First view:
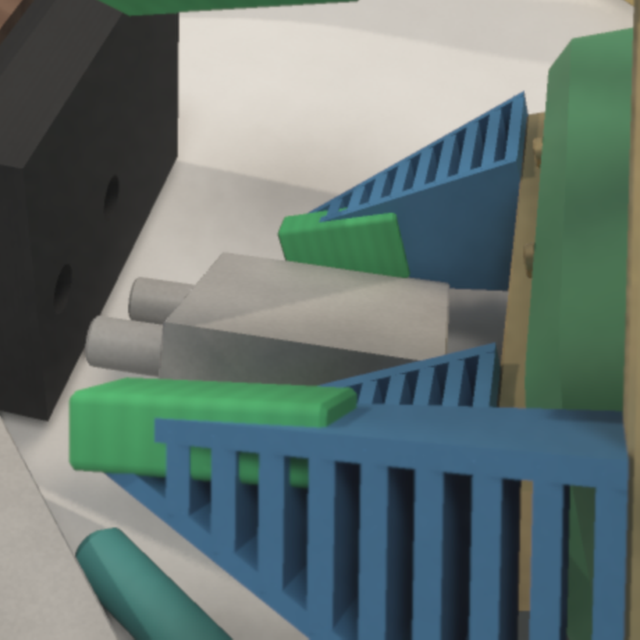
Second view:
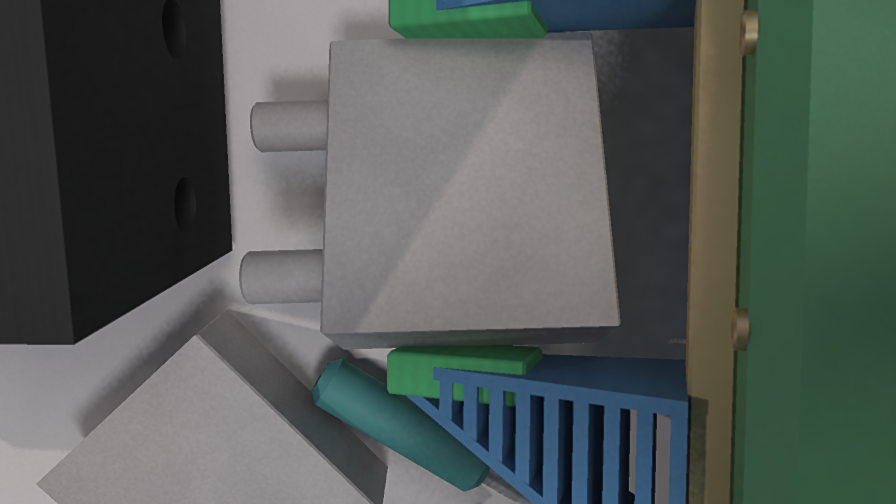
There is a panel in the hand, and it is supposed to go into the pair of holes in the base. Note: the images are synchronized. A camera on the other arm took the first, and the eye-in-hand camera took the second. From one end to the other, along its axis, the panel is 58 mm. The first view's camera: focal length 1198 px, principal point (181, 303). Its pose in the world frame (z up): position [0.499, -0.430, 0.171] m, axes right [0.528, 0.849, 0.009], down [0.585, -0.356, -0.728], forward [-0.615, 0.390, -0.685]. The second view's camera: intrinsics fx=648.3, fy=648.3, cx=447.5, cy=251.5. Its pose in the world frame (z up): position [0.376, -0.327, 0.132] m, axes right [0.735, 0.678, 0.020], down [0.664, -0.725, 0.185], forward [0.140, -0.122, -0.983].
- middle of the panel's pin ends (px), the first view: (114, 318)
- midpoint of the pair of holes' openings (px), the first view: (88, 241)
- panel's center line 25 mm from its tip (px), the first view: (249, 339)
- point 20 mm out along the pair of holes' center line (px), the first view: (191, 261)
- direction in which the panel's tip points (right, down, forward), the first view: [-0.97, -0.14, 0.19]
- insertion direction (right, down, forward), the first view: [-0.96, -0.20, 0.20]
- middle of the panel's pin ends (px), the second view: (251, 200)
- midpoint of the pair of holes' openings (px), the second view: (180, 119)
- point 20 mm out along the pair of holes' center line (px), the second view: (306, 121)
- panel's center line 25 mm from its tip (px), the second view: (398, 195)
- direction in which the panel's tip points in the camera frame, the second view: [-1.00, 0.03, 0.02]
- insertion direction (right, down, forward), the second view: [-1.00, -0.01, -0.02]
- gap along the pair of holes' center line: 9.3 mm
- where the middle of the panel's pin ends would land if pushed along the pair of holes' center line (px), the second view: (196, 199)
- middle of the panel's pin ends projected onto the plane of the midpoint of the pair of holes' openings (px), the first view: (65, 308)
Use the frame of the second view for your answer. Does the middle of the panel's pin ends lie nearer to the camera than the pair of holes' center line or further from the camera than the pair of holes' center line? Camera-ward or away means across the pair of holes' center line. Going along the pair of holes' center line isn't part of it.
further
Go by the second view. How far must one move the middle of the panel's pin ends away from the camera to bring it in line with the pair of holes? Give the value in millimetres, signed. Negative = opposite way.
-5.8
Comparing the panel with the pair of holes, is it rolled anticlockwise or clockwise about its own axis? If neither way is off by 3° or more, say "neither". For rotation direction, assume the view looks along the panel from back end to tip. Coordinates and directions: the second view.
clockwise
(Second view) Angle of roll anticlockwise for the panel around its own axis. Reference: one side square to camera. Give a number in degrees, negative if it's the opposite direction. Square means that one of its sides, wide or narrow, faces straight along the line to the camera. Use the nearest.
-21.2
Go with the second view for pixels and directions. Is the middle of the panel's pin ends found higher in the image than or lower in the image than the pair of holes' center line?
lower
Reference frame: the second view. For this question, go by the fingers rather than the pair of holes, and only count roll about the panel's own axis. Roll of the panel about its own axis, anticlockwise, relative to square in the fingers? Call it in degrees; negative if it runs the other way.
-18.7
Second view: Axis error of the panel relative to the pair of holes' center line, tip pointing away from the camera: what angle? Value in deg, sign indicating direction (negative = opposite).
2.0
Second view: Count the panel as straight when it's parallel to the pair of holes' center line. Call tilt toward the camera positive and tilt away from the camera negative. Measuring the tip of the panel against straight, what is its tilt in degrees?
-2.0°
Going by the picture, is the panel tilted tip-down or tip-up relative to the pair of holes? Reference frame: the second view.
tip-down
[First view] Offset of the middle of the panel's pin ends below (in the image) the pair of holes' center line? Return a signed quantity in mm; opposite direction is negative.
12.9
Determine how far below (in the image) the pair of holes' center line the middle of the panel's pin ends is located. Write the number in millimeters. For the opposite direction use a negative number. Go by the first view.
12.9
